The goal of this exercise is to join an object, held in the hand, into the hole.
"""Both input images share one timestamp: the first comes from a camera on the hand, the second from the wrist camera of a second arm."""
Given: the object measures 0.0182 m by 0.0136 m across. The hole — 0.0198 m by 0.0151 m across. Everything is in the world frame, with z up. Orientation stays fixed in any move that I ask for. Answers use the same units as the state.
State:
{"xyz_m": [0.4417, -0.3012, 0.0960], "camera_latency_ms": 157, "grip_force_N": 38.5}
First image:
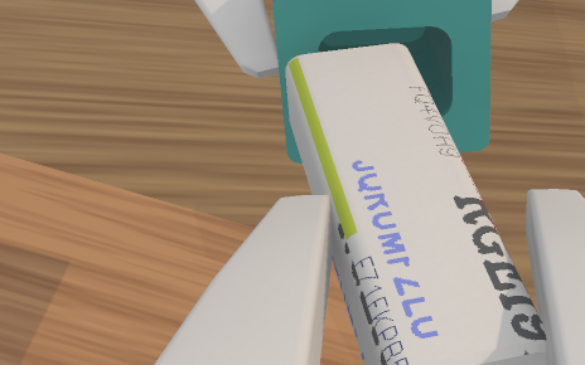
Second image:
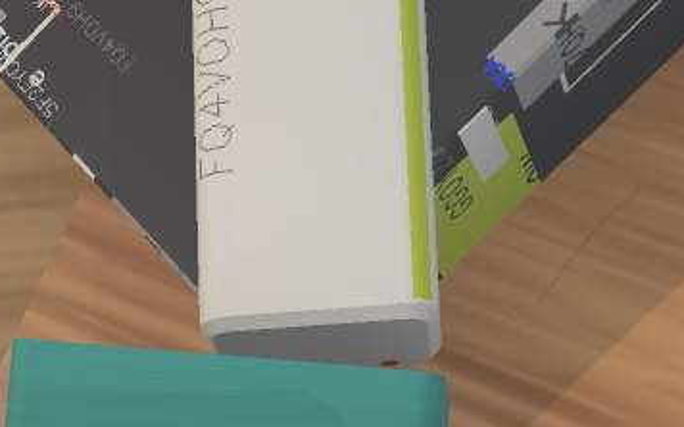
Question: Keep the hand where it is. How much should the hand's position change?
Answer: [0.0000, 0.0000, 0.0000]
